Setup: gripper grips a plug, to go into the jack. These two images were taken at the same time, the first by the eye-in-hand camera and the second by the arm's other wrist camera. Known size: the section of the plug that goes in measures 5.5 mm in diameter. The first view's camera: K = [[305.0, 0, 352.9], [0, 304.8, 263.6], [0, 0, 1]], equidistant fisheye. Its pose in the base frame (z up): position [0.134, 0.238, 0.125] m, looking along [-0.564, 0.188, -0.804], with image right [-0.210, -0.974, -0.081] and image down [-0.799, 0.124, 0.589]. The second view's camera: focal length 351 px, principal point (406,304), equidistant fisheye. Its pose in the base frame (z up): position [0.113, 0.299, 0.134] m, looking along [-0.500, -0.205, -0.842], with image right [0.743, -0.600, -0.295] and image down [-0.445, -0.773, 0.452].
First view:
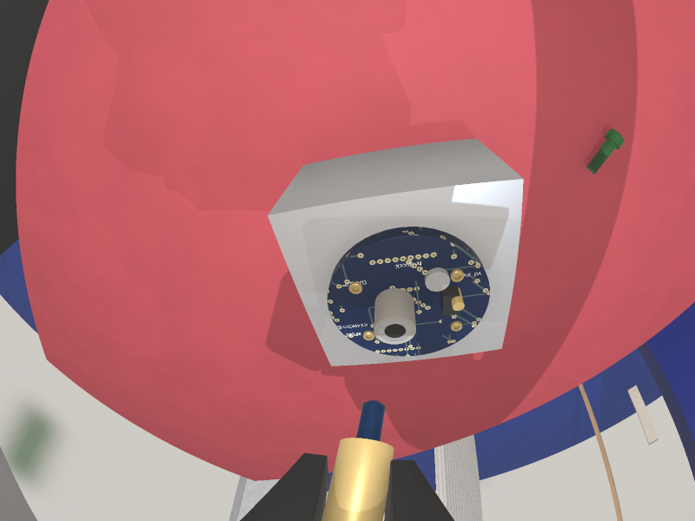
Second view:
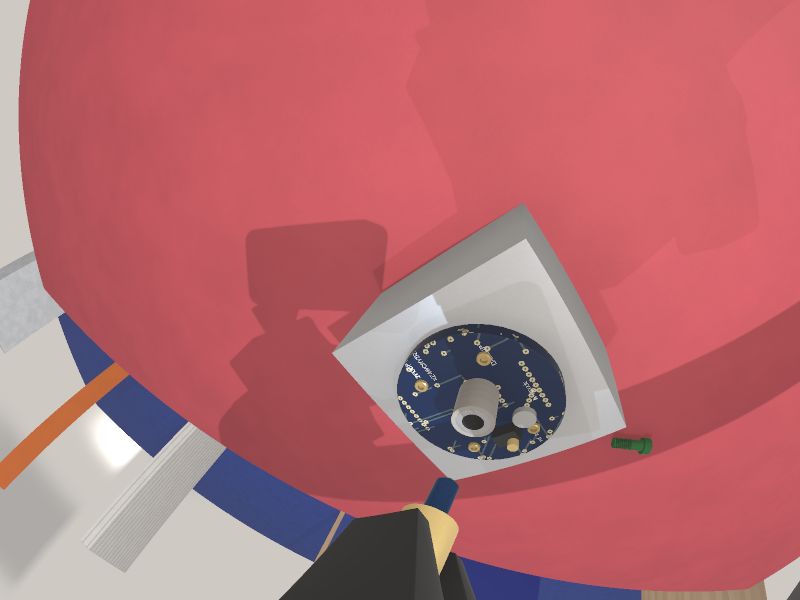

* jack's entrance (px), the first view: (395,331)
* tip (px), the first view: (374,403)
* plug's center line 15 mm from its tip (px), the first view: (363,462)
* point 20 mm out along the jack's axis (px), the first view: (395,390)
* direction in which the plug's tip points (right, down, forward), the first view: [0.18, -0.65, 0.74]
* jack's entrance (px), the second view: (473,422)
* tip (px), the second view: (448,482)
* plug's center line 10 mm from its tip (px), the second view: (431,518)
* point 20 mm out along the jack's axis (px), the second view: (459,481)
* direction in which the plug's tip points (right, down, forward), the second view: [0.41, -0.38, 0.83]
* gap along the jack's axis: 24.2 mm
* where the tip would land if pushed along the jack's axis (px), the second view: (467,409)
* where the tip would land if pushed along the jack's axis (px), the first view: (377,329)

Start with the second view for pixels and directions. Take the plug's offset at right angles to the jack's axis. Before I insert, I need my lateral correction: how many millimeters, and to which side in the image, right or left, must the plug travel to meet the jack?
2.3 mm, right

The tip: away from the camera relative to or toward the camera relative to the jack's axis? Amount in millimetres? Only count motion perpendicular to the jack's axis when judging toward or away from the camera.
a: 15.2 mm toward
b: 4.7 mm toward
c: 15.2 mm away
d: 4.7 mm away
b

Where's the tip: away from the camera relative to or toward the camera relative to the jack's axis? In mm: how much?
toward, 4.7 mm

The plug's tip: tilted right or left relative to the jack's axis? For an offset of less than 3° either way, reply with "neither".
right

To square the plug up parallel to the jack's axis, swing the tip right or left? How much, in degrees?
left, 7°

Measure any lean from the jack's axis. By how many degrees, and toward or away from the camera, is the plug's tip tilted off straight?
3 degrees, away from the camera.

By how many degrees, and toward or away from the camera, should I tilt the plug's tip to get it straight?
3 degrees, toward the camera.

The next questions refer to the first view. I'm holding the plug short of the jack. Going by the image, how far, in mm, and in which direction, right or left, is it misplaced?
5.1 mm, left

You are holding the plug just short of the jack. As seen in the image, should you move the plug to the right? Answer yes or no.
Yes
